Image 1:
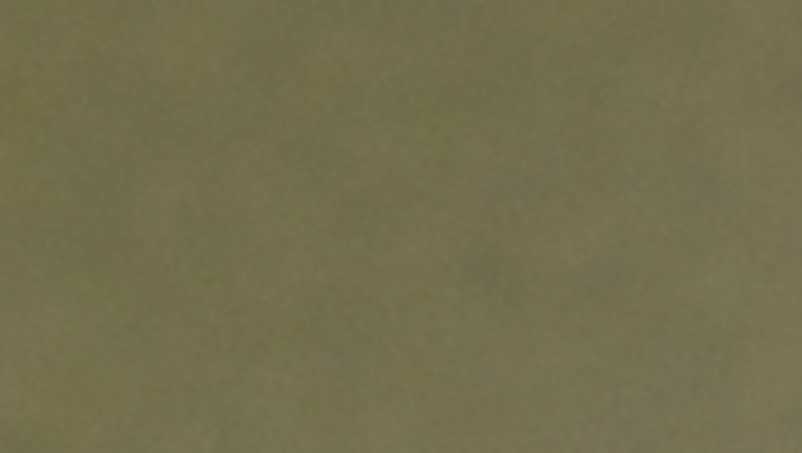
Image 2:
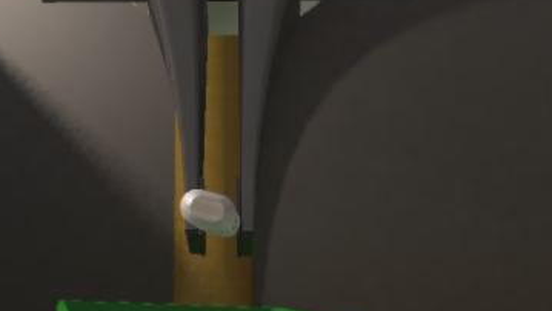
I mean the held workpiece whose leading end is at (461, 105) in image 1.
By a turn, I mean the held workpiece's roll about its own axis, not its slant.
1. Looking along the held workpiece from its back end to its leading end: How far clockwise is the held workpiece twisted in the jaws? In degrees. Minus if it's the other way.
-13.9
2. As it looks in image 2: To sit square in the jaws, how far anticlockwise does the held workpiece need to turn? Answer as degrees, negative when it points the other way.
13.9
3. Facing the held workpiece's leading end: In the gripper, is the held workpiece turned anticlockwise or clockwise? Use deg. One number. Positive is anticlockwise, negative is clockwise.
-13.9
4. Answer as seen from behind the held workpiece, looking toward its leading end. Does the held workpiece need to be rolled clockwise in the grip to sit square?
yes
